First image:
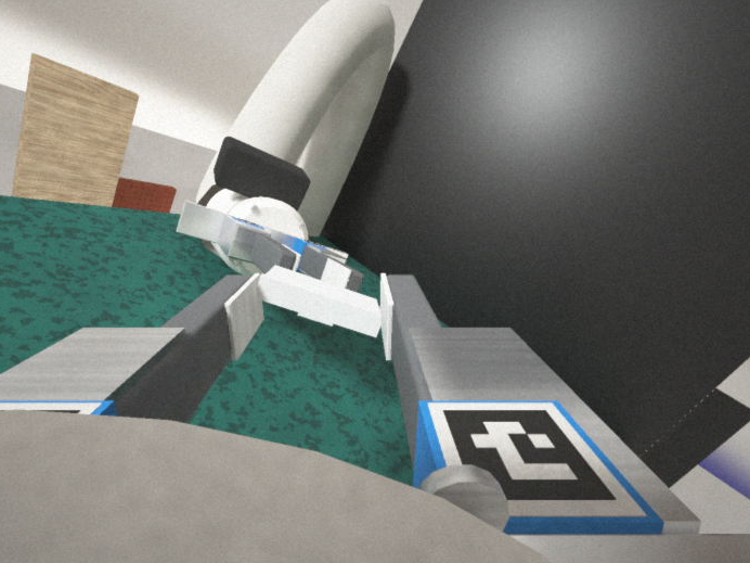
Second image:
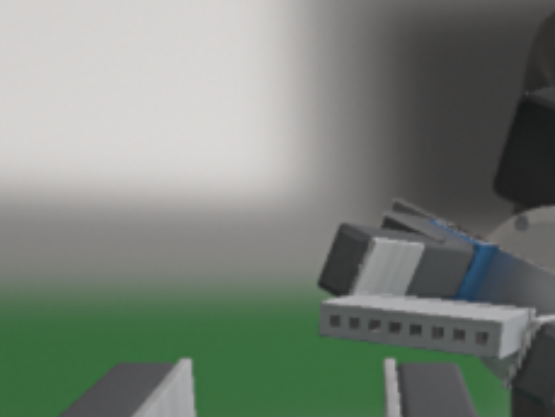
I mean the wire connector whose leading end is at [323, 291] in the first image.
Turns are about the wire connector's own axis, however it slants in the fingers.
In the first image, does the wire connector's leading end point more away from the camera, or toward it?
Away
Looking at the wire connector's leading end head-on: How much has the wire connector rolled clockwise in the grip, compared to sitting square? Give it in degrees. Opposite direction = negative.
-20
